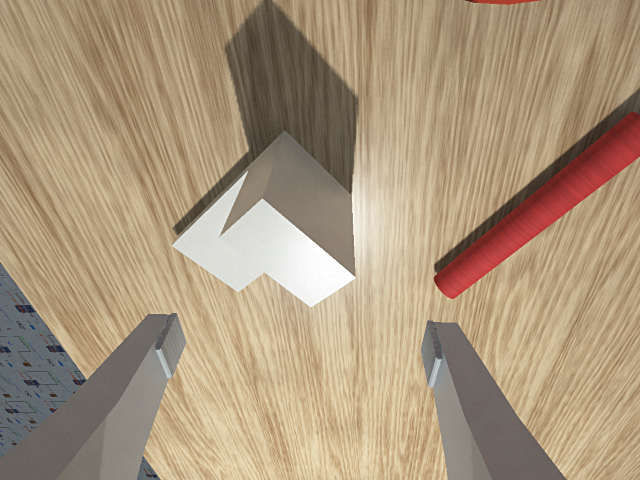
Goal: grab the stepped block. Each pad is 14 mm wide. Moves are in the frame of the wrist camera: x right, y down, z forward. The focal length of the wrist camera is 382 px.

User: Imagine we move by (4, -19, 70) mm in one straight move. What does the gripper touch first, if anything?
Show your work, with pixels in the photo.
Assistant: Path of the gripper's tip: (301, 331) to (315, 260)
Height above the table: 109 mm to 41 mm
Nothing is in the way.
Answer: Nothing

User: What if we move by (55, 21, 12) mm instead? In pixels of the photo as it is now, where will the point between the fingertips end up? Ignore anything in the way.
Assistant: (459, 382)

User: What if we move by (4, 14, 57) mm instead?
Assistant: (315, 331)

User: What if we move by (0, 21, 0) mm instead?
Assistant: (302, 395)

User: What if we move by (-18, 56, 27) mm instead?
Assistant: (259, 458)

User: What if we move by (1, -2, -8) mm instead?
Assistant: (302, 331)

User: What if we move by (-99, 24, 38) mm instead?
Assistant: (72, 366)

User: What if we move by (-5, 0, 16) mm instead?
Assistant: (288, 320)

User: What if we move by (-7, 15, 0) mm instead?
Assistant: (281, 378)
